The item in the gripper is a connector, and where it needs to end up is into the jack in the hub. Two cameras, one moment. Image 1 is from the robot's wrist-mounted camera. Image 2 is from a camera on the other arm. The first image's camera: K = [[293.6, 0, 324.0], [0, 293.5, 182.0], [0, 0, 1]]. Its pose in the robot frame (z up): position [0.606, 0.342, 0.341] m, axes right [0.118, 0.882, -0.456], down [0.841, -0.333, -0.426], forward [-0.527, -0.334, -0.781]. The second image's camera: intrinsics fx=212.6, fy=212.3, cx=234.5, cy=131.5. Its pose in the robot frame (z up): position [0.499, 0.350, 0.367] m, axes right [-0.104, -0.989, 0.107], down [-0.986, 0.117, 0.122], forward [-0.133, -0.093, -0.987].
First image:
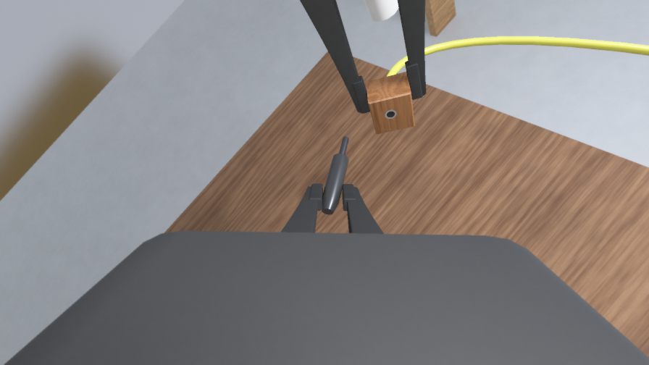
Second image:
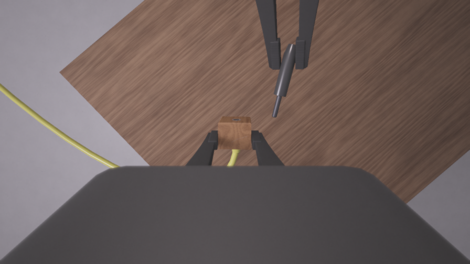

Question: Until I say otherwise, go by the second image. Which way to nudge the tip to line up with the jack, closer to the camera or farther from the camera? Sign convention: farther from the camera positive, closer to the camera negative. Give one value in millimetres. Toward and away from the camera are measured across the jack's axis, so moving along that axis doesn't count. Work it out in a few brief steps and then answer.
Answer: The second image: tip at (274, 117), jack at (236, 119)
The first image: tip at (346, 138), jack at (390, 114)
Let g be the gap along the axis, d the offset away from the second image's camera, and s the offset to the right in the second image
s ≈ 29.4 mm
In the second image it looks 2.3 mm out along the axis: 0.98 g + 0.19 d - 0.02 s = 2.3
In the first image it looks 8.9 mm out along the axis: 0.67 g + 0.74 d - 0.02 s = 8.9
Solving: g = 0.6 mm, d = 12.3 mm
Answer: -12.3
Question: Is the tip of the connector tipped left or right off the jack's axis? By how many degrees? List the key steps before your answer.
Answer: Tip at (274, 117)
50 mm back along its center line: (290, 52)
If it were straight, that would be at (277, 51)
The difference has a component of 13.2 px right
At about 1.36 px/mm, that's 13.2 / 1.36 = 9.7 mm
Its rear end leans asin(9.7 / 50) = 11° that way, so its tip points left
Answer: 11° left
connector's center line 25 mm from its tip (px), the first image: (338, 167)
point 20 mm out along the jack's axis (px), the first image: (394, 138)
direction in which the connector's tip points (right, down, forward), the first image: [0.22, -0.80, 0.56]
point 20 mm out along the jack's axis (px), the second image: (236, 93)
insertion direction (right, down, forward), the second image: [-0.01, 0.97, 0.25]
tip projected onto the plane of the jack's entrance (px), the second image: (273, 117)
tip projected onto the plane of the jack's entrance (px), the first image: (346, 137)
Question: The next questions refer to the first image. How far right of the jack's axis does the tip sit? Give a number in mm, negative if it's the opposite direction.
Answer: -28.2
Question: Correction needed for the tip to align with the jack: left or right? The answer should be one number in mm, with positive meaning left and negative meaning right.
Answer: -28.2
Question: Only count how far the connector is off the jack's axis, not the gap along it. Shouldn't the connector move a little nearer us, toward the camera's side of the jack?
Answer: Yes
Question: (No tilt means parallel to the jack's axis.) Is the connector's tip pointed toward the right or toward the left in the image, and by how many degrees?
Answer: Toward the right, 11°
